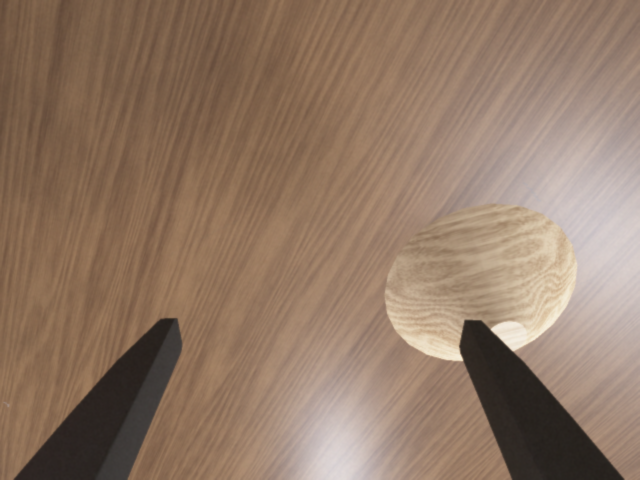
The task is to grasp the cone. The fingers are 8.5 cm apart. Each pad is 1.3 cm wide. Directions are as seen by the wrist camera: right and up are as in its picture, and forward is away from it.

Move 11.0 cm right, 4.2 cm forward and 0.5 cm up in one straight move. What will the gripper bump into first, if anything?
The cone
